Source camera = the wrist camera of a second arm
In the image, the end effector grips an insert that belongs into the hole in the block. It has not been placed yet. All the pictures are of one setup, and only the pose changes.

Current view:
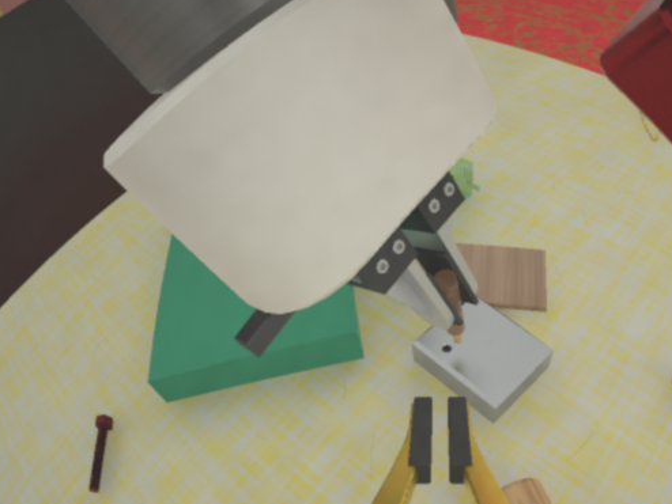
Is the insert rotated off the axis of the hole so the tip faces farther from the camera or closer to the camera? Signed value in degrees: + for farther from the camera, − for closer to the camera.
10
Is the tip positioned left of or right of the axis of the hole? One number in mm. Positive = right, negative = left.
4.9

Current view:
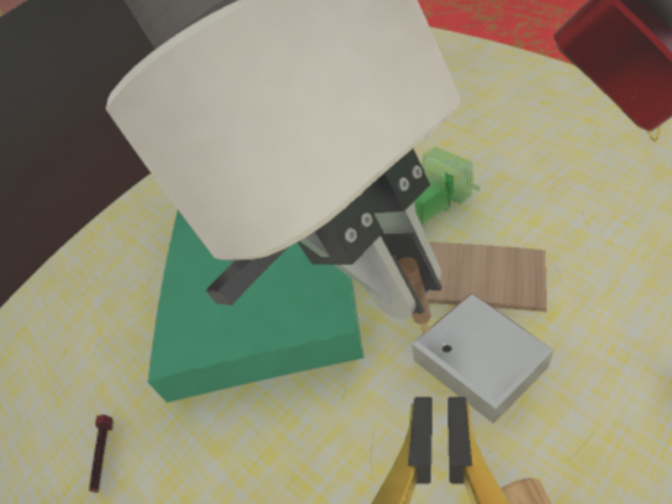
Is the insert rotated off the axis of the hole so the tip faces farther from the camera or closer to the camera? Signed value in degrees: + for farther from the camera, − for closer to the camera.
9
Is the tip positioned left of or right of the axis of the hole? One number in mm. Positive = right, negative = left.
-8.6

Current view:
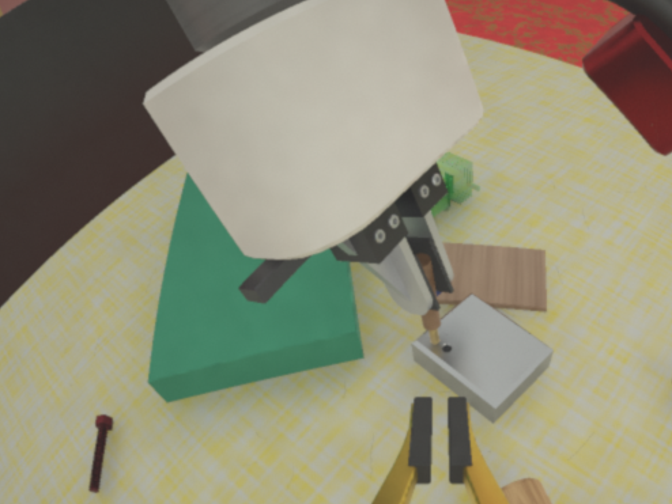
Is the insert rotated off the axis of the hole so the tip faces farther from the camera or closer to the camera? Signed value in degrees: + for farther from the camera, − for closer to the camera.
-4
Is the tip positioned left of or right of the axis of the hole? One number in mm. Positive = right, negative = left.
-5.0

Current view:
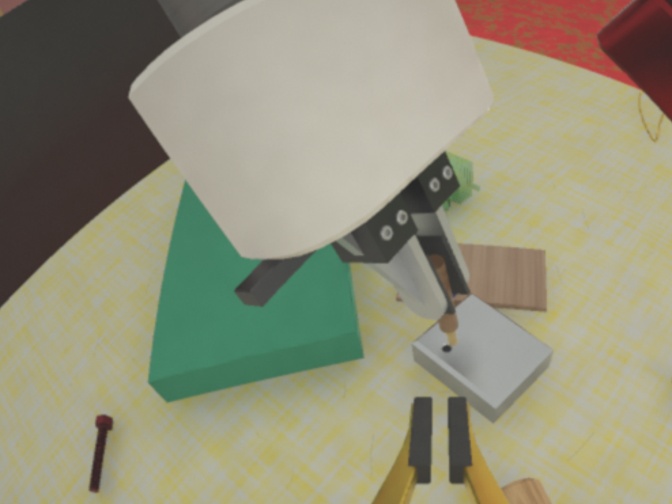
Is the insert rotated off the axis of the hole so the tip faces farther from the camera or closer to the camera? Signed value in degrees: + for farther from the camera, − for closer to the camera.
0
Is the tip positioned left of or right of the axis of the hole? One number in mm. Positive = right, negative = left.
2.8
